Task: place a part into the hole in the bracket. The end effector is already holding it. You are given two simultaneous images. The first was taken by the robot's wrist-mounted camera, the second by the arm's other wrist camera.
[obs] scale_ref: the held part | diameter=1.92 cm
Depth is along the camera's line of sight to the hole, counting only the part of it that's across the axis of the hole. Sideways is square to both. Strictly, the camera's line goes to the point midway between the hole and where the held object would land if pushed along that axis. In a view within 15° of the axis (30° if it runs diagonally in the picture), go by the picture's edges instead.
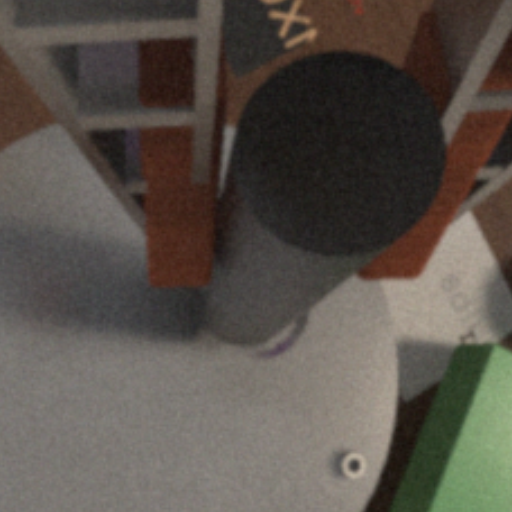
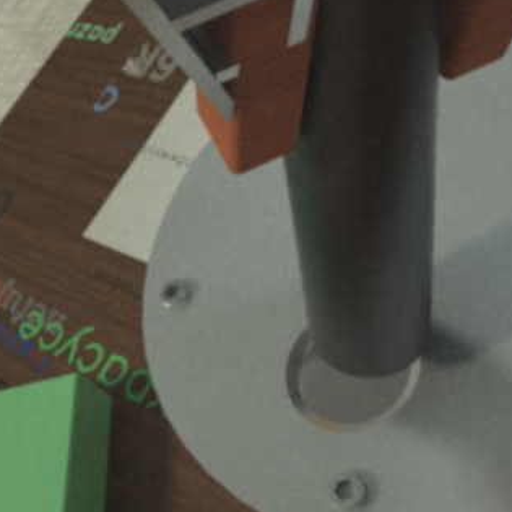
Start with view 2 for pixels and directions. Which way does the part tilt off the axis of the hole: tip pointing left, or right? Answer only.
Left
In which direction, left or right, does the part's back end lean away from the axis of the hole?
Right
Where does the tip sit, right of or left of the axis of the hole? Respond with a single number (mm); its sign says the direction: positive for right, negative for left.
6.3
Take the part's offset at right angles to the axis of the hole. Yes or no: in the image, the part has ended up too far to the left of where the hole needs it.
No
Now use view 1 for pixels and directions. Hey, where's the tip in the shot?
(244, 300)
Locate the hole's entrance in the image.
(259, 304)
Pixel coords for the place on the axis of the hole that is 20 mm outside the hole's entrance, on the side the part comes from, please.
(302, 295)
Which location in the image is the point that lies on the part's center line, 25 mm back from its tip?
(258, 278)
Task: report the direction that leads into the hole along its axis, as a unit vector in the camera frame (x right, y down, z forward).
[-0.22, 0.00, 0.98]
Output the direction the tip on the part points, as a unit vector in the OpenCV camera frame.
[0.08, 0.06, 0.99]
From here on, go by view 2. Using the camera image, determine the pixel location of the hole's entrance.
(350, 365)
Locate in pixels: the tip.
(368, 325)
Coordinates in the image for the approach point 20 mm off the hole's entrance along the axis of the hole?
(305, 309)
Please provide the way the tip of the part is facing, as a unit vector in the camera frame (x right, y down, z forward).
[0.21, 0.64, 0.74]
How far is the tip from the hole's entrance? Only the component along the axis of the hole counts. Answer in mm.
7.2 mm
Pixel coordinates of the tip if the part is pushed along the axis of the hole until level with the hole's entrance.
(383, 345)
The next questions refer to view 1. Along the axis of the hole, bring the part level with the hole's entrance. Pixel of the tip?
(231, 303)
